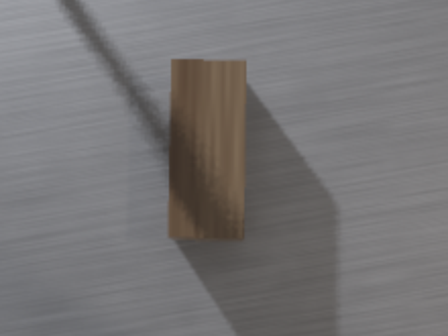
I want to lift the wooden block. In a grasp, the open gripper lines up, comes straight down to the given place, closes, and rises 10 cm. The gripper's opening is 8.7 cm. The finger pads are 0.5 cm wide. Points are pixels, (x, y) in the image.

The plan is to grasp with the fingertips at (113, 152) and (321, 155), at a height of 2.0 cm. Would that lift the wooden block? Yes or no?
Yes
